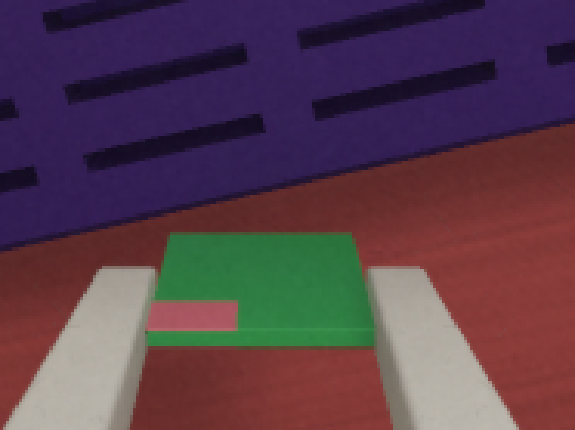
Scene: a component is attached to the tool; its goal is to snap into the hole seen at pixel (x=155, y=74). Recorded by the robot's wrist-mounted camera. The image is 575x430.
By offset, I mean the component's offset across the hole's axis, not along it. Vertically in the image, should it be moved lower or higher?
Higher
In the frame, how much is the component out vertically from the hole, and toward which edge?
21 mm, toward the bottom edge
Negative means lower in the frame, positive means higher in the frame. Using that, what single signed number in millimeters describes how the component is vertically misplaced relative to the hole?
-21 mm
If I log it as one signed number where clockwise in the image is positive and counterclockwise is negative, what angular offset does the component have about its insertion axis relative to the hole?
13°
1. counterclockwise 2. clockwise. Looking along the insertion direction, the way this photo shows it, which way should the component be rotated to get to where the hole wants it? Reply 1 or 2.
1
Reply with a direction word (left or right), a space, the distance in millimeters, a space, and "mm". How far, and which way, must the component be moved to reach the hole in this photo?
left 14 mm
